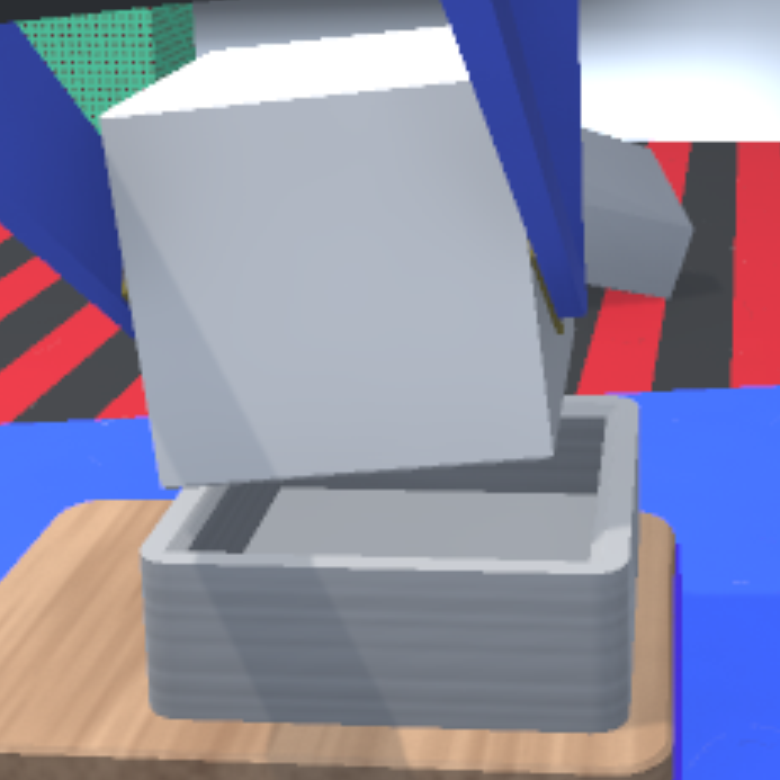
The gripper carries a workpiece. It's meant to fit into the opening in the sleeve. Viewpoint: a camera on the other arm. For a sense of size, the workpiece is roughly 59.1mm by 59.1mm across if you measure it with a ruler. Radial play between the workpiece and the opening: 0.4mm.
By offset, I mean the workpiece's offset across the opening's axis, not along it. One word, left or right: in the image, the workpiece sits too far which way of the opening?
left

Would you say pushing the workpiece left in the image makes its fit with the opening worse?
Yes

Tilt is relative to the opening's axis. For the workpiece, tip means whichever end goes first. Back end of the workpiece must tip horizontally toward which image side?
Right

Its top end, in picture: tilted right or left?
left

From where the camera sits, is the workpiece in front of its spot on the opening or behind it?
behind

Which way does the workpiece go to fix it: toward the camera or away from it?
Toward the camera, 5.7 mm.
